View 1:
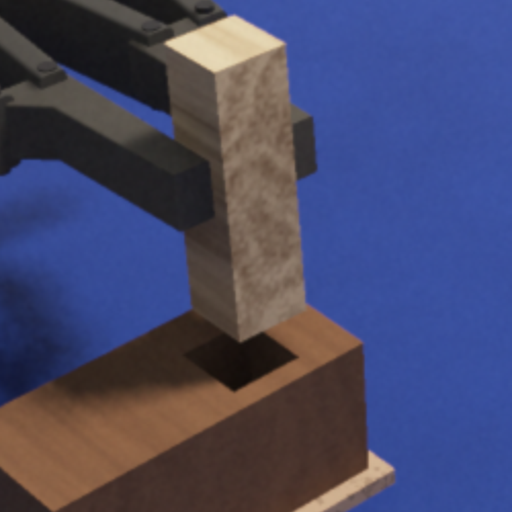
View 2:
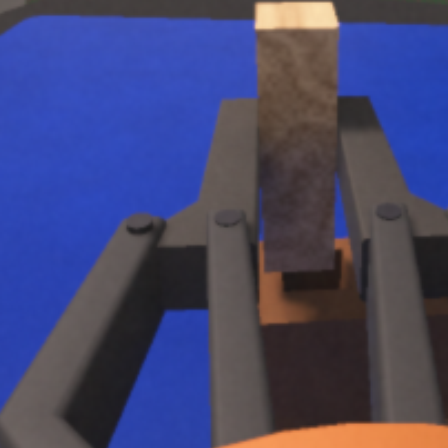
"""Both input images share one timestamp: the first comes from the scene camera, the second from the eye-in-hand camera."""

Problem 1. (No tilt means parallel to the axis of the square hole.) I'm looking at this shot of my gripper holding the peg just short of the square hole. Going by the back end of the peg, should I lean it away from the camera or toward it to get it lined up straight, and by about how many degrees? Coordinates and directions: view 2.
Away from the camera, 4°
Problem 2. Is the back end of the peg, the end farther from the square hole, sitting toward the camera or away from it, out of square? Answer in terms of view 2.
Toward the camera
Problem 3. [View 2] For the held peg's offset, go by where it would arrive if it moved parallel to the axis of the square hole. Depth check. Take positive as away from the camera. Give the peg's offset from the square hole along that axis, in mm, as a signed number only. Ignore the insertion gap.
-3.2
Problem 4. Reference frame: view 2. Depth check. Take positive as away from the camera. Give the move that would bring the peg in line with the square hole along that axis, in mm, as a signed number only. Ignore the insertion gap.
+3.2
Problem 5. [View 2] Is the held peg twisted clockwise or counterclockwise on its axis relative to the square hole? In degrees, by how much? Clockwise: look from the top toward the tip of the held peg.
2 degrees clockwise
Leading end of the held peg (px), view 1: (248,309)
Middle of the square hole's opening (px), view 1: (240,356)
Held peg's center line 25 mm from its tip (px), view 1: (239,212)
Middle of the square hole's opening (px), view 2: (314,269)
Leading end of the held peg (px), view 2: (297,249)
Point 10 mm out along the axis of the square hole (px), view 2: (315,238)
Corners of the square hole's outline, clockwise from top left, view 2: (279,251), (342,248), (351,288), (283,291)
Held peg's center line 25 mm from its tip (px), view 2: (296,169)
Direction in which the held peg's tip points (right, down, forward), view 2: [-0.01, 0.90, 0.43]
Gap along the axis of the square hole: 8.7 mm
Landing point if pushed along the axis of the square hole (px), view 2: (297,275)
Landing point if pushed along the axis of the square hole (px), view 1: (250,341)
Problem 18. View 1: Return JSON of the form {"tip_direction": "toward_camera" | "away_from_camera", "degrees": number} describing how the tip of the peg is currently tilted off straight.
{"tip_direction": "toward_camera", "degrees": 4}
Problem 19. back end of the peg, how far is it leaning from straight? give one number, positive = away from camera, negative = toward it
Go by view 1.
+4°
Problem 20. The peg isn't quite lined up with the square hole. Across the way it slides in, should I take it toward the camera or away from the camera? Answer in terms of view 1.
toward
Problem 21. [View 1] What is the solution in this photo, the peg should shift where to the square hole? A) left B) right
A
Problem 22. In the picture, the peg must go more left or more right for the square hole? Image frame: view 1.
More left
